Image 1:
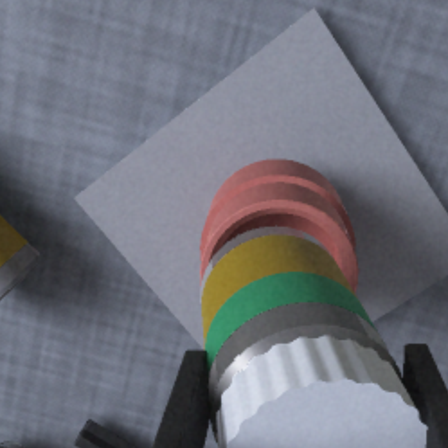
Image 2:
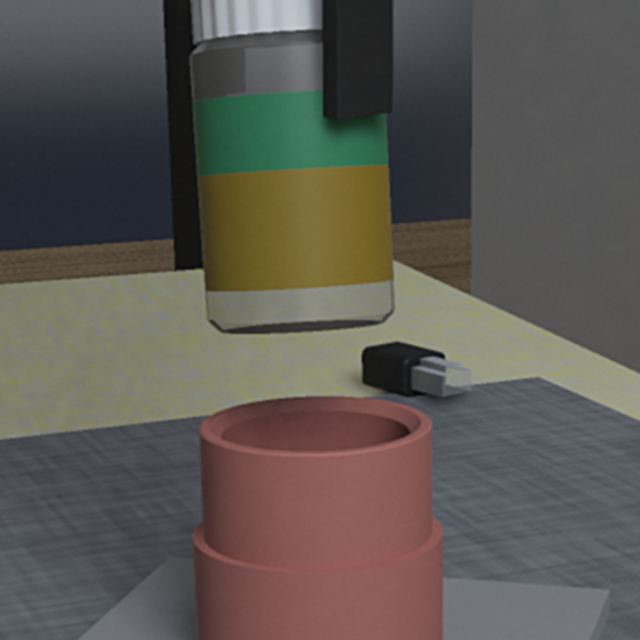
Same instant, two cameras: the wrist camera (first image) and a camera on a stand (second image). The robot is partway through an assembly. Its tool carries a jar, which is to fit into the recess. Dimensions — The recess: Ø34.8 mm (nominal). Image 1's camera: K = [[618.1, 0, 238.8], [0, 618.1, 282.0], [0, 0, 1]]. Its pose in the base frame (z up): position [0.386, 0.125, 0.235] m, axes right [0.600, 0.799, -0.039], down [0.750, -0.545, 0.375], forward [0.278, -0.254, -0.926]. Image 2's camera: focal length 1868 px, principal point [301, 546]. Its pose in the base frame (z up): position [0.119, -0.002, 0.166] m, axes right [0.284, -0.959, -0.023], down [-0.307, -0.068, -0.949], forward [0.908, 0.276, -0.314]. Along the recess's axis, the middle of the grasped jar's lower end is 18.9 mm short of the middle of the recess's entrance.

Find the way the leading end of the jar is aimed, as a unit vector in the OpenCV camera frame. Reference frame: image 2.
[0.06, 0.98, 0.18]
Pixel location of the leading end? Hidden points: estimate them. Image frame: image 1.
[270, 289]
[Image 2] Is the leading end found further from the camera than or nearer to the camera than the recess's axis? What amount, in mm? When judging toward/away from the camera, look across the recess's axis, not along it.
Nearer, 5 mm
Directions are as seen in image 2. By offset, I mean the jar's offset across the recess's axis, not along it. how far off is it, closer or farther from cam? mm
closer, 5 mm
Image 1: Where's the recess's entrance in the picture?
[278, 277]
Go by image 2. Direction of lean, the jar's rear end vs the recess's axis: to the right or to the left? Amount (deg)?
Left, 2°
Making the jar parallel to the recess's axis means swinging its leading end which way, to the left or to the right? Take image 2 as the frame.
Left
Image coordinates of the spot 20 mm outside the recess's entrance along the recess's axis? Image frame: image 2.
[312, 315]
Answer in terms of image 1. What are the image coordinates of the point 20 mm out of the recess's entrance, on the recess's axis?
[280, 308]
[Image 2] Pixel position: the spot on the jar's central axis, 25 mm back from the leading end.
[293, 183]
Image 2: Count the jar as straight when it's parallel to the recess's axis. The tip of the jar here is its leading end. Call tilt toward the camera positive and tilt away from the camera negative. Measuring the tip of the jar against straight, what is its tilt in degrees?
+8°
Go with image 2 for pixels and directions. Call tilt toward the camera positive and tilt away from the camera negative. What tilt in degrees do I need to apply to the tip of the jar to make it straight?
-8°
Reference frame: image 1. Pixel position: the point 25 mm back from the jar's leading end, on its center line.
[287, 342]
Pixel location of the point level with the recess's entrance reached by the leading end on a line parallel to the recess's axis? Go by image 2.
[304, 430]
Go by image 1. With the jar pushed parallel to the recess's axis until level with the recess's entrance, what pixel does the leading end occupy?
[269, 262]
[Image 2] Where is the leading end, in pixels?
[302, 326]
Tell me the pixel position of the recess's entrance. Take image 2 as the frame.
[315, 423]
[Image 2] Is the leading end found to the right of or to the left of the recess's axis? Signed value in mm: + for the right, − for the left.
-2
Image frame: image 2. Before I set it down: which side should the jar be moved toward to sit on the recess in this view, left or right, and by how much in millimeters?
Right, 2 millimeters
